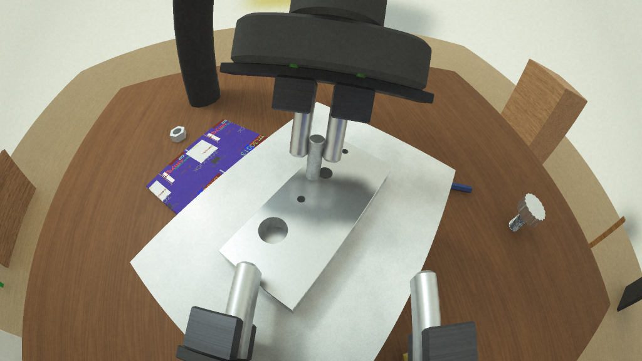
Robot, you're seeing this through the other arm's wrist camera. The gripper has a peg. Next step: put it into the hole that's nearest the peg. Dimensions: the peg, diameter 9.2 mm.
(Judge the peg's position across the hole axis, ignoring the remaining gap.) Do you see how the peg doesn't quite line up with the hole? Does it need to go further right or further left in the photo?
It needs to go further right.

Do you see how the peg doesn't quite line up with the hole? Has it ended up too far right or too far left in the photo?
It's ended up too far left.

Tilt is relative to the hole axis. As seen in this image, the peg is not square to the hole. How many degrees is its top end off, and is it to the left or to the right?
2 degrees, to the right

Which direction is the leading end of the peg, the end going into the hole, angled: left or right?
left

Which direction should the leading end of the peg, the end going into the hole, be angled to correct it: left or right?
right

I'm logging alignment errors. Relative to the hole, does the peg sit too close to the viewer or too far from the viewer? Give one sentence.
It sits too close to the viewer.
